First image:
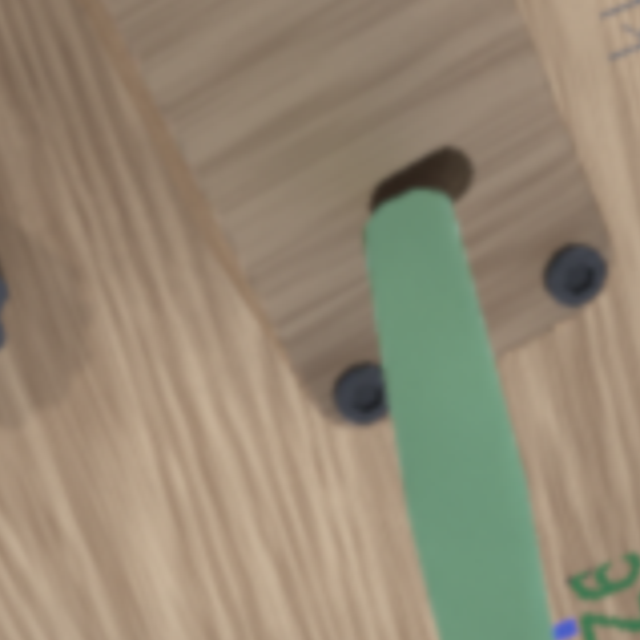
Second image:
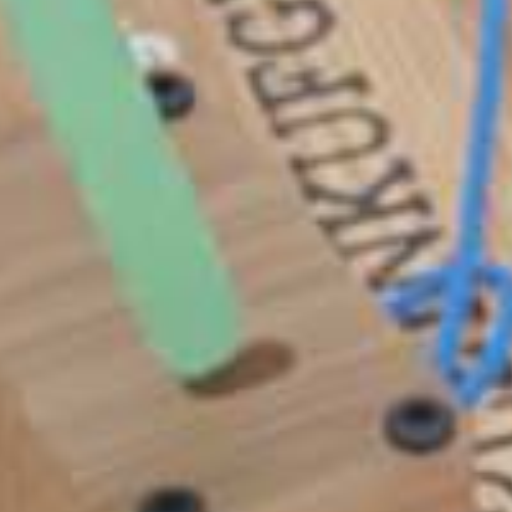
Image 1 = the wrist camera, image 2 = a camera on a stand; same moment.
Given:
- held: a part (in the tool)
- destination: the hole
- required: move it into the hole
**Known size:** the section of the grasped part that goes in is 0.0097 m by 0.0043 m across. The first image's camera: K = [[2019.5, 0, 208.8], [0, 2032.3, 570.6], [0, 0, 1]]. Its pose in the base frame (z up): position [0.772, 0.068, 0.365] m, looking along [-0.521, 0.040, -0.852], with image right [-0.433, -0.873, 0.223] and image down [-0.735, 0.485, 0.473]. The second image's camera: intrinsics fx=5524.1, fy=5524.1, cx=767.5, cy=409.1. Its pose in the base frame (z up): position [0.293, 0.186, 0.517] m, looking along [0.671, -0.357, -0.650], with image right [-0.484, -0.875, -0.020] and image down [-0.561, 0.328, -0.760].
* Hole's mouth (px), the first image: x=421, y=189
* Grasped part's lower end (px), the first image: x=404, y=208
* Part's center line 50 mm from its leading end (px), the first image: x=454, y=440
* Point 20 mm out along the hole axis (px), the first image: x=487, y=255
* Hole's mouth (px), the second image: x=238, y=369
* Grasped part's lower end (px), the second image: x=210, y=359
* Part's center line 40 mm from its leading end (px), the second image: x=75, y=53
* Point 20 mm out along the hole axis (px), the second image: x=221, y=208
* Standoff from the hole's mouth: 2.3 mm
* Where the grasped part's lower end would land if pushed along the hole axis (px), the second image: x=212, y=377
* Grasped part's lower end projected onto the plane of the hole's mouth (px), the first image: x=397, y=201
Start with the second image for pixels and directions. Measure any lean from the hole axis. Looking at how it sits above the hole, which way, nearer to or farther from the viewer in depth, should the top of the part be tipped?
Away from the viewer
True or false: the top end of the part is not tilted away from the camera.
True
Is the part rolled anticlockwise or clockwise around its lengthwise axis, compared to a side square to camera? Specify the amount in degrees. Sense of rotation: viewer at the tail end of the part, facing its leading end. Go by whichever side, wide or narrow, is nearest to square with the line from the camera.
Anticlockwise, 9°
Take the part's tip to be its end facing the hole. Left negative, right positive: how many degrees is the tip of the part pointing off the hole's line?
13°
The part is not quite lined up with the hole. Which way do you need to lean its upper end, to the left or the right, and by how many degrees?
To the right, 13°
